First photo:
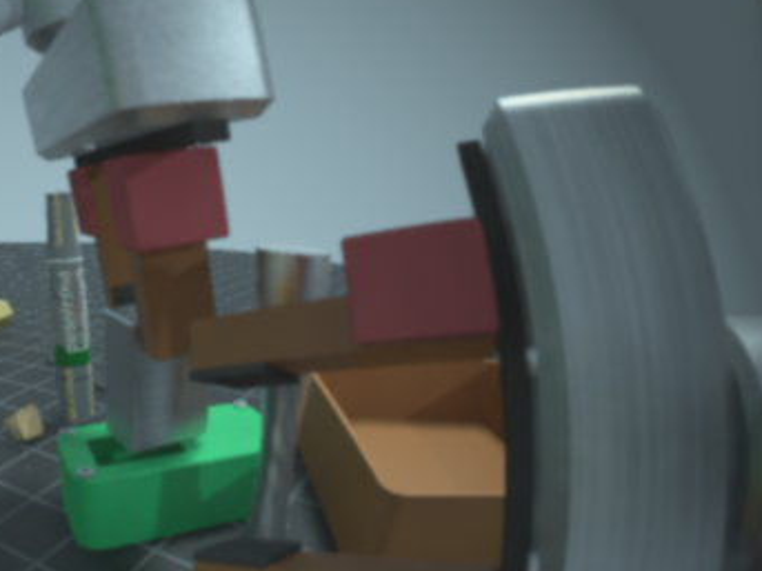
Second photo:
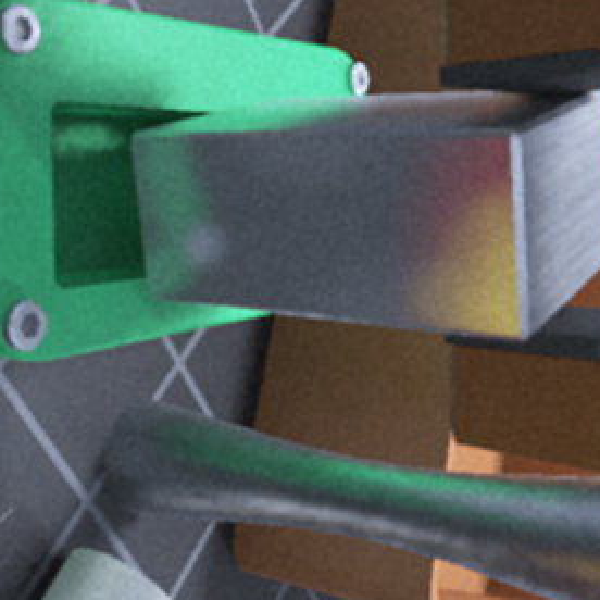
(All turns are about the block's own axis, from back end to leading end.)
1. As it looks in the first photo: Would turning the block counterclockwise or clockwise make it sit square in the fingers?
clockwise
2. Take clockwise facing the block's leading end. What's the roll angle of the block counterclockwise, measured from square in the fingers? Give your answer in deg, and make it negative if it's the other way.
-11
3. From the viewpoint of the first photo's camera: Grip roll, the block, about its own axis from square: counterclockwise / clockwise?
counterclockwise
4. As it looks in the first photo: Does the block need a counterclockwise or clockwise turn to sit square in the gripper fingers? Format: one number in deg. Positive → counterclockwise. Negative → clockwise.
-11
